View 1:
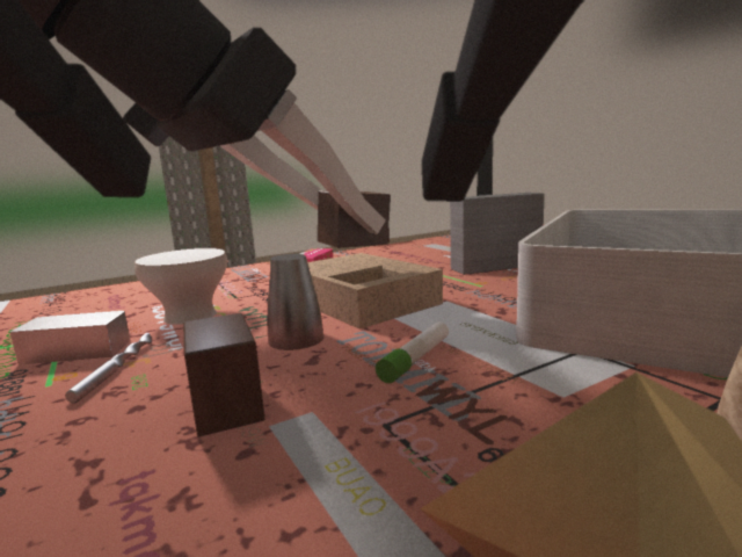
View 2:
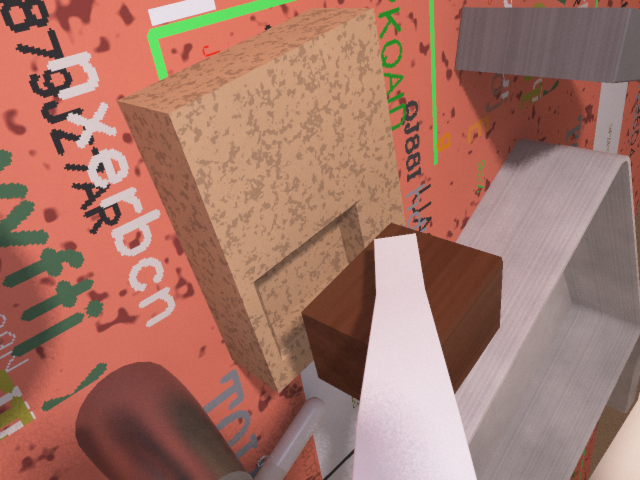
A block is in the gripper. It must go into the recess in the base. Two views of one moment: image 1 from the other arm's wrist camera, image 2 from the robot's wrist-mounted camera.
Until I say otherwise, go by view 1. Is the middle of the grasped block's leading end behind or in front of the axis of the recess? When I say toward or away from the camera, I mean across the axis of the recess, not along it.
behind
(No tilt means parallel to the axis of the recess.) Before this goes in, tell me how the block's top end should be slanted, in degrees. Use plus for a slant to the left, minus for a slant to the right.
+6°
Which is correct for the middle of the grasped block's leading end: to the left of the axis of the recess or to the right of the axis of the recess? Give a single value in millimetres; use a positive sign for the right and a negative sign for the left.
-10.7
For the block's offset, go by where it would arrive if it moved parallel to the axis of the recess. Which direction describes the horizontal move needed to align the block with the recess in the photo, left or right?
Right
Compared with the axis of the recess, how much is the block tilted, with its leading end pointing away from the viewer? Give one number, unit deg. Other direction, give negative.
0
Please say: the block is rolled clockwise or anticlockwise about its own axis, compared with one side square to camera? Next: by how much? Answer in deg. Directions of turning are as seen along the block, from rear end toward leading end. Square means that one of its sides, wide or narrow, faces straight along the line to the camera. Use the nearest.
35° anticlockwise
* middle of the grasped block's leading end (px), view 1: (352, 243)
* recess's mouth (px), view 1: (369, 274)
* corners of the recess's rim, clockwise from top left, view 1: (330, 276), (382, 265), (408, 271), (355, 283)
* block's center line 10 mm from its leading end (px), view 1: (353, 229)
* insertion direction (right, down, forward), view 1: [0.05, 0.97, 0.24]
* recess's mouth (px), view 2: (323, 278)
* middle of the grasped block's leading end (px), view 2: (353, 297)
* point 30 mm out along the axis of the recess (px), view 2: (396, 312)
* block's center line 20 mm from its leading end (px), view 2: (414, 323)
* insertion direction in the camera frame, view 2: [-0.70, -0.28, 0.66]
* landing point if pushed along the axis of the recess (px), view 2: (301, 272)
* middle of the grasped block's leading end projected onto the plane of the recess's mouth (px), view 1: (354, 274)
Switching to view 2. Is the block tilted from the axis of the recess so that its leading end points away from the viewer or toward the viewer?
toward
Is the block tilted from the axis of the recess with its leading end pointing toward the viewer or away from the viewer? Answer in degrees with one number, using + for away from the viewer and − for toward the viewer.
-6
